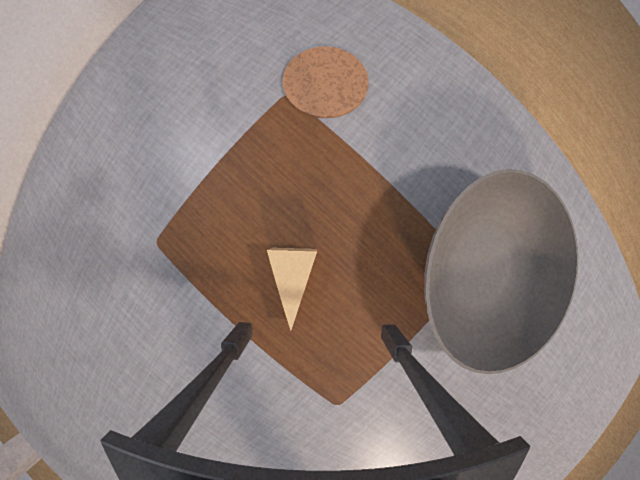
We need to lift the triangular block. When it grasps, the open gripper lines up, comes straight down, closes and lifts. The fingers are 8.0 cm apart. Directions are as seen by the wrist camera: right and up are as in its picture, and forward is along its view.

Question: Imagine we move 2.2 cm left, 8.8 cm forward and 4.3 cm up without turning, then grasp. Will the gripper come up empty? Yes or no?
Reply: No

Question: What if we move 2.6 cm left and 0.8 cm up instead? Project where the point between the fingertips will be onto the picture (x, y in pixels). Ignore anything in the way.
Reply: (274, 318)

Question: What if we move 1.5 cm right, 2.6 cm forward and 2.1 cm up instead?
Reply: (339, 291)

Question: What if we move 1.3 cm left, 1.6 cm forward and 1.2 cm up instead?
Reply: (298, 306)

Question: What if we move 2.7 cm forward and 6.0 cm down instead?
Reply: (317, 393)

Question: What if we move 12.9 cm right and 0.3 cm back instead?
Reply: (501, 320)

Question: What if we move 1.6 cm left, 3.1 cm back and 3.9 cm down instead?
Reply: (287, 412)

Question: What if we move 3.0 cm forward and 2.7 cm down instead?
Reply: (317, 353)

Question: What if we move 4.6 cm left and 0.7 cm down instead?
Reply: (244, 341)
